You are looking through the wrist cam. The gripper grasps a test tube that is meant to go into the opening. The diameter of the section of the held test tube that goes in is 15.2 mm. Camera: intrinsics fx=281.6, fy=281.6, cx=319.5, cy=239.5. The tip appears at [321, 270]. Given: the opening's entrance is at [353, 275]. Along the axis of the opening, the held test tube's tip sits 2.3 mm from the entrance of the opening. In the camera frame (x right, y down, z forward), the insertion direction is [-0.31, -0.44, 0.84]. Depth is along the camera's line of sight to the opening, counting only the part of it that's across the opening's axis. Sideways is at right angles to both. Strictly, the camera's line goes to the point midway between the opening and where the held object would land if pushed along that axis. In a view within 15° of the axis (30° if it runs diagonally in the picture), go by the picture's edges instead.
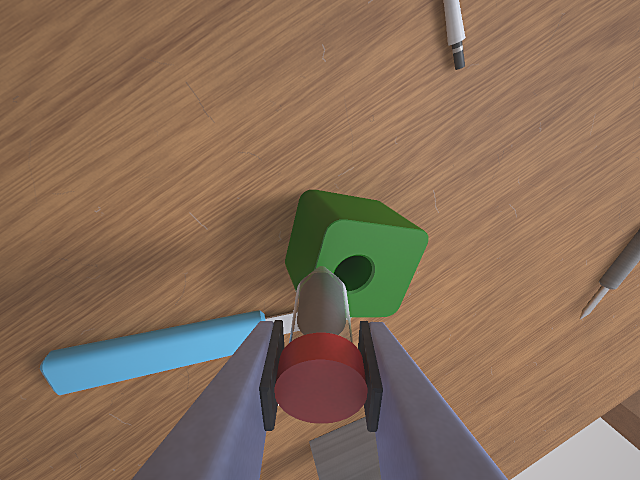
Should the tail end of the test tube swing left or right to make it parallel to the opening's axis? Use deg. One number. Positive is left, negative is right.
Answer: -14
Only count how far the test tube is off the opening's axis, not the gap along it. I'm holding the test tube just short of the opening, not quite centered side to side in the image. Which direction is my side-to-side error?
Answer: Leftward.
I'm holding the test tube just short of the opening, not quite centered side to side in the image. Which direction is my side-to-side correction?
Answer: Rightward.
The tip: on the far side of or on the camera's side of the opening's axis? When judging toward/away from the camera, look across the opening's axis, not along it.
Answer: Camera's side
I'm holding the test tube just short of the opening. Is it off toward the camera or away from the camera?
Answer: It's off toward the camera.
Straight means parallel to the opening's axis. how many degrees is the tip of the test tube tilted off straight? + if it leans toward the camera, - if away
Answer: -12°
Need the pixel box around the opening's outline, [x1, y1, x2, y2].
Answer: [333, 256, 373, 292]
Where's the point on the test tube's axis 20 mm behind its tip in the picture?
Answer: [321, 307]
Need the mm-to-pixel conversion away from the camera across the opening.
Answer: 2.0
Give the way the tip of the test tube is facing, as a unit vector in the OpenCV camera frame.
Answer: [0.01, -0.41, 0.91]
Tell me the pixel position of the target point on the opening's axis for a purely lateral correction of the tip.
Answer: [356, 278]
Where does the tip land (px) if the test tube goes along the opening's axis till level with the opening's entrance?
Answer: [319, 267]
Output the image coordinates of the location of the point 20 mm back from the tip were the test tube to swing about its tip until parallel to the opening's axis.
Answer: [343, 307]
